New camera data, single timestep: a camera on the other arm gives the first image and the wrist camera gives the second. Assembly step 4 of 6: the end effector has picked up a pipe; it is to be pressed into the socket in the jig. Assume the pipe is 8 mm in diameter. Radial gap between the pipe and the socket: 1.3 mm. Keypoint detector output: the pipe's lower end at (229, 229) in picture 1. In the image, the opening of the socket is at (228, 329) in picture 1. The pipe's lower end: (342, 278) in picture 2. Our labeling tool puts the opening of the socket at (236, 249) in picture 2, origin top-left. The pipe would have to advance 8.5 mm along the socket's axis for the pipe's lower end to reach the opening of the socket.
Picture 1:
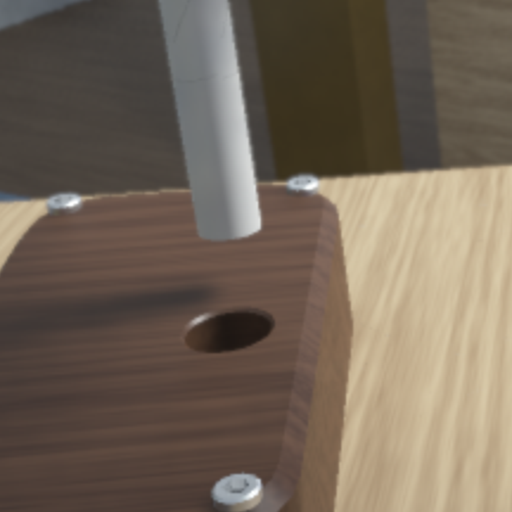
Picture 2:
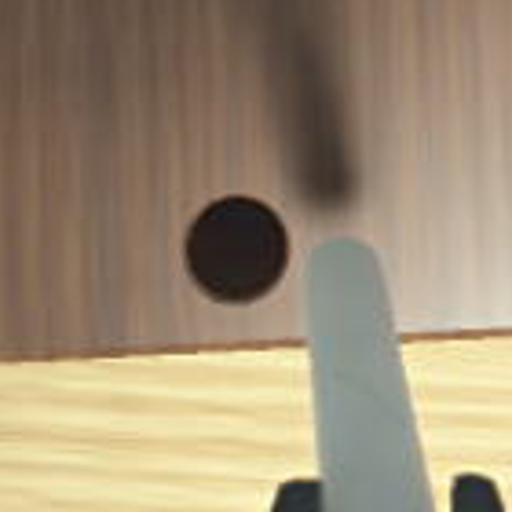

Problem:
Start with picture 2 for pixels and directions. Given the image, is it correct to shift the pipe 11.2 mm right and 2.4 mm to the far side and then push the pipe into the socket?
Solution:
No. That move goes the wrong way. Swing the pipe's tail end 5° left, pivoting on its tip. Shift the pipe 11.2 mm left and 2.4 mm to the far side. Then slide it straight in.
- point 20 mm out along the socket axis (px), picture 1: (201, 183)
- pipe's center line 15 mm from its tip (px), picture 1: (212, 118)
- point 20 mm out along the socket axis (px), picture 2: (211, 339)
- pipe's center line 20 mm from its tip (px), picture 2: (357, 378)
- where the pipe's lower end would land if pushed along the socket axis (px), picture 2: (345, 243)
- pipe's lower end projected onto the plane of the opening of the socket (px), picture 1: (239, 286)

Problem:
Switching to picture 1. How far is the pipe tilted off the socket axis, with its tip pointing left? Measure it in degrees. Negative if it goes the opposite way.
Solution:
1

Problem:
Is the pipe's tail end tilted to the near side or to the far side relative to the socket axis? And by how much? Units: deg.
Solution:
5° to the far side

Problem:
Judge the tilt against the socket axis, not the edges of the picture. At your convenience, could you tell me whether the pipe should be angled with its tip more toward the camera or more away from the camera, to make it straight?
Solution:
Away
